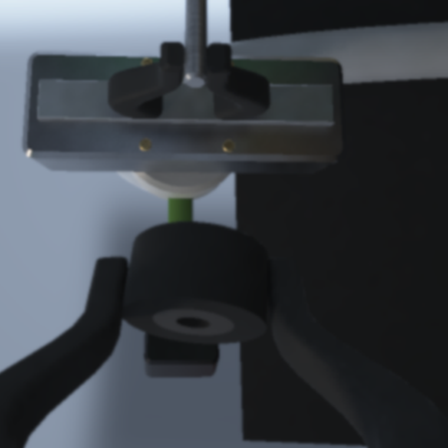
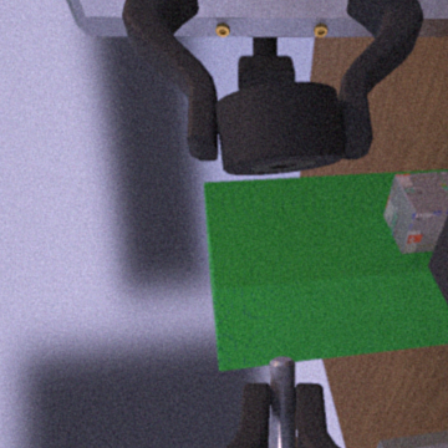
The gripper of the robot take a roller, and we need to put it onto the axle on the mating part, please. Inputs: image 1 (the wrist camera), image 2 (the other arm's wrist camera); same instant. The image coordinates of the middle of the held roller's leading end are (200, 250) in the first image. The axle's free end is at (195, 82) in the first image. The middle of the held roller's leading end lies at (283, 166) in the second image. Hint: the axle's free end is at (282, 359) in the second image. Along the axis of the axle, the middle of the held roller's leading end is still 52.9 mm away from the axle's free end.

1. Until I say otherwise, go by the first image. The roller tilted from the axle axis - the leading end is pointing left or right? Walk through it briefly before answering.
Leading end at (200, 250)
10 mm back along its center line: (196, 290)
If it were straight, that would be at (200, 291)
The difference has a component of 4.0 px left
At about 4.28 px/mm, that's 4.0 / 4.28 = 0.9 mm
Its tail end leans asin(0.9 / 10) = 5° that way, so its leading end points right
Final answer: Right
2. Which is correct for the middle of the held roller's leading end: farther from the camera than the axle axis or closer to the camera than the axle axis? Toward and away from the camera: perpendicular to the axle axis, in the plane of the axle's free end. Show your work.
The first image: leading end at (200, 250), axle at (195, 82)
The second image: leading end at (283, 166), axle at (282, 359)
Let g be the gap along the axis, d the offset away from the first image's camera, and s the offset to the right in the first image
s ≈ 1.5 mm
In the first image it looks 40.7 mm out along the axis: 0.79 g + 0.61 d = 40.7
In the second image it looks 51.3 mm out along the axis: 0.96 g - 0.28 d + 0.01 s = 51.3
Solving: g = 52.9 mm, d = -1.8 mm
Final answer: Closer
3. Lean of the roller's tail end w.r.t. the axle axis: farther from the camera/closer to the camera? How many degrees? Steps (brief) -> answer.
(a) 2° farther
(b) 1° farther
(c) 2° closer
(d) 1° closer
Leading end at (200, 250)
10 mm back along its center line: (196, 290)
If it were straight, that would be at (200, 291)
The difference has a component of 0.5 px closer to the camera
At about 1.33 px/mm, that's 0.5 / 1.33 = 0.4 mm
Its tail end leans asin(0.4 / 10) = 2° that way, so its leading end points farther from the camera
Final answer: c
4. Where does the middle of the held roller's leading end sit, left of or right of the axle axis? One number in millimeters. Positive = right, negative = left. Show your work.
Leading end at (200, 250), axle at (195, 82)
Gap along the axis ≈ 52.9 mm
Pushed straight on, it lands at (200, 78)
Its miss has a component of 4.9 px right
Scale that way ≈ 3.38 px/mm
Offset = 4.9 / 3.38 = 1.4 mm
Final answer: +1.4
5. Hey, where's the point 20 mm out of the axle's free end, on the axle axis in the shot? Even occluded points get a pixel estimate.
(195, 139)
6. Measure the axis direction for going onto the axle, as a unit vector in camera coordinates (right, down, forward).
[0.00, -0.84, 0.55]
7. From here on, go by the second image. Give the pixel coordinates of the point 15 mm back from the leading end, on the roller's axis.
(277, 110)
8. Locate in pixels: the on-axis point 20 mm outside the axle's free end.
(280, 287)
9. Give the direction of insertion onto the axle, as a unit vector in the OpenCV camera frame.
[0.02, 1.00, 0.09]
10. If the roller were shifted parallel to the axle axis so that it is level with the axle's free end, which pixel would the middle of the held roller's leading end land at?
(287, 357)
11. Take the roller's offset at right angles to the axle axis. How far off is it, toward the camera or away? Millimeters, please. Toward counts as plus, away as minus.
-1.9 mm
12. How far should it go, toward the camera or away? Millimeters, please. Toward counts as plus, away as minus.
+1.9 mm
